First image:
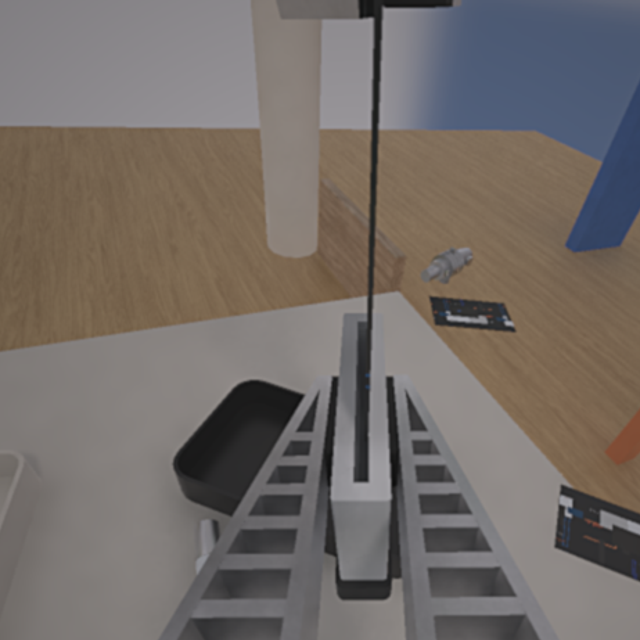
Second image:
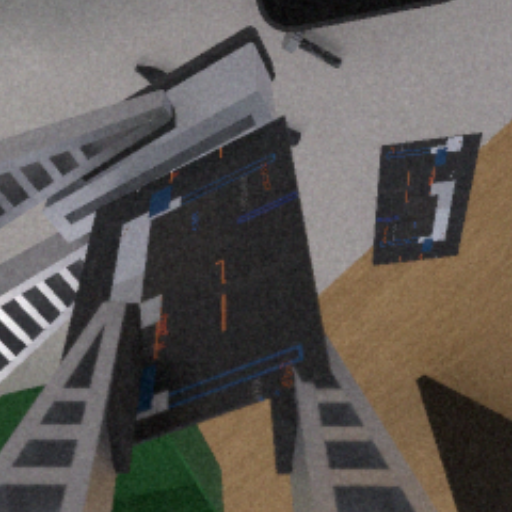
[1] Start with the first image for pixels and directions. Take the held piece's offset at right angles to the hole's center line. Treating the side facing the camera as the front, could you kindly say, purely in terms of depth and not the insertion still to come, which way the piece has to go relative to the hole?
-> Toward the front
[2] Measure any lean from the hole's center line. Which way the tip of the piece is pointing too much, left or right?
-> It points too much to the left.
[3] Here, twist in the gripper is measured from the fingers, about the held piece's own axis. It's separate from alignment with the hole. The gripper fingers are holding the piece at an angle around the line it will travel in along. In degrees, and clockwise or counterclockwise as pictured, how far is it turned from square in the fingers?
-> 28 degrees, counterclockwise
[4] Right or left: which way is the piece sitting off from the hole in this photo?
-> right
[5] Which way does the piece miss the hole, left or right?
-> right
